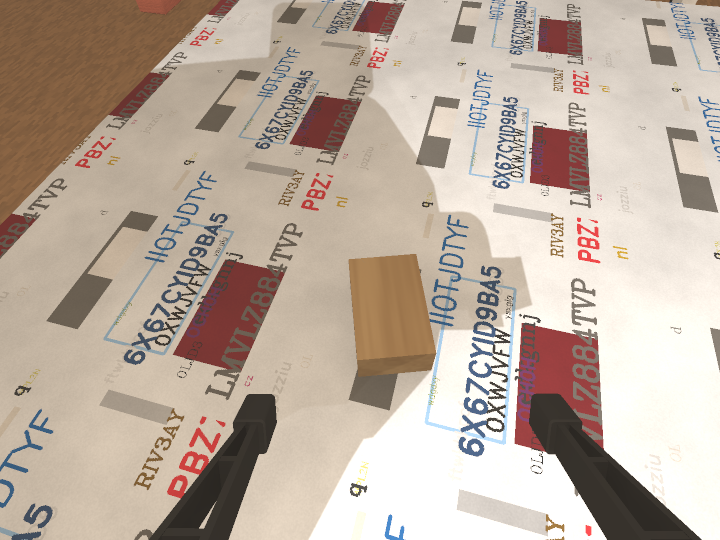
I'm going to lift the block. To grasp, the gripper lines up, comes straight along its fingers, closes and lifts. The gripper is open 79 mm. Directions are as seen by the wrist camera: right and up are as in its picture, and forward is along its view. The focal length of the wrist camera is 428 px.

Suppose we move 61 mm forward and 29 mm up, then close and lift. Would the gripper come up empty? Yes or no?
No

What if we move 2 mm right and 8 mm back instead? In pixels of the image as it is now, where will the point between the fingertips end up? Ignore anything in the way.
(411, 418)

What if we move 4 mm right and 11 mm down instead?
(414, 444)

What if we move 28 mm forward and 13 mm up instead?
(394, 351)

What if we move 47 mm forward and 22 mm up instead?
(390, 320)
